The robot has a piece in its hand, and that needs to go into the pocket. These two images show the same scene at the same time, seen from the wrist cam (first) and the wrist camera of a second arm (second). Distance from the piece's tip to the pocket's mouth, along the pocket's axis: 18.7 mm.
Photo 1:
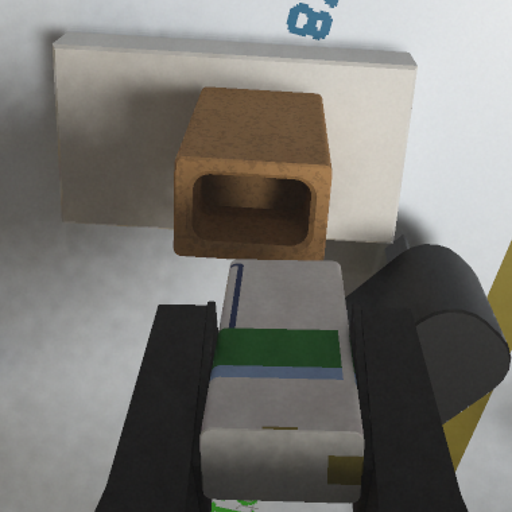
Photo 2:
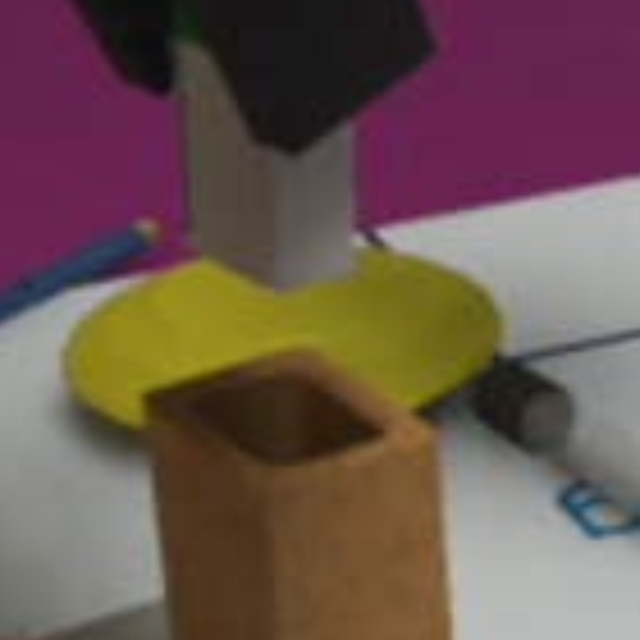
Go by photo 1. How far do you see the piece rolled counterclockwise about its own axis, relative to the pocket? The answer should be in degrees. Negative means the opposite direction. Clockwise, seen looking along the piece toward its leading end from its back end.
+3
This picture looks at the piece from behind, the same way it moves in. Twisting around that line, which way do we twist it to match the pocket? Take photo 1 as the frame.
Clockwise.
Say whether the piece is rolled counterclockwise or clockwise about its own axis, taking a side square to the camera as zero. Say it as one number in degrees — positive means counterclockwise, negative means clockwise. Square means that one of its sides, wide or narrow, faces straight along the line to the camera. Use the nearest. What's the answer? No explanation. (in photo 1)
0
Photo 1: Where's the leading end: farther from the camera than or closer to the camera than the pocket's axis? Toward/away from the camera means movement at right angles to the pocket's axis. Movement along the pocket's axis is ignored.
Farther
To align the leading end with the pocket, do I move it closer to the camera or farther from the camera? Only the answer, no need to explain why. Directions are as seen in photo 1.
Closer
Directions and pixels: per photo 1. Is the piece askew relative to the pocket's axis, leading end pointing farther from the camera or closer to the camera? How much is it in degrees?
3° farther
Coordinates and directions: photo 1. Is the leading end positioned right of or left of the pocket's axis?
Right
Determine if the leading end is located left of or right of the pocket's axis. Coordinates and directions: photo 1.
Right
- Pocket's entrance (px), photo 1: [250, 212]
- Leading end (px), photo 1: [285, 286]
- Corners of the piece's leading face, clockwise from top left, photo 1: [229, 258], [341, 260], [339, 314], [230, 312]
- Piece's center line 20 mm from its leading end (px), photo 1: [283, 359]
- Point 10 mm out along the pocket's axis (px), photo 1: [247, 239]
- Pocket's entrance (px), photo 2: [284, 411]
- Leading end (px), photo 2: [268, 258]
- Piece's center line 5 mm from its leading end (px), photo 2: [265, 206]
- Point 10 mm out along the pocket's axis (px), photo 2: [275, 316]
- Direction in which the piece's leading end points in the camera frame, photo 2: [0.04, 0.93, 0.36]
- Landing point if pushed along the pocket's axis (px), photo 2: [286, 442]
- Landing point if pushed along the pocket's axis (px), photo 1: [285, 231]
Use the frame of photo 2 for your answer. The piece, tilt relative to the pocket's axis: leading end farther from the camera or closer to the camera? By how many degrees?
2° closer
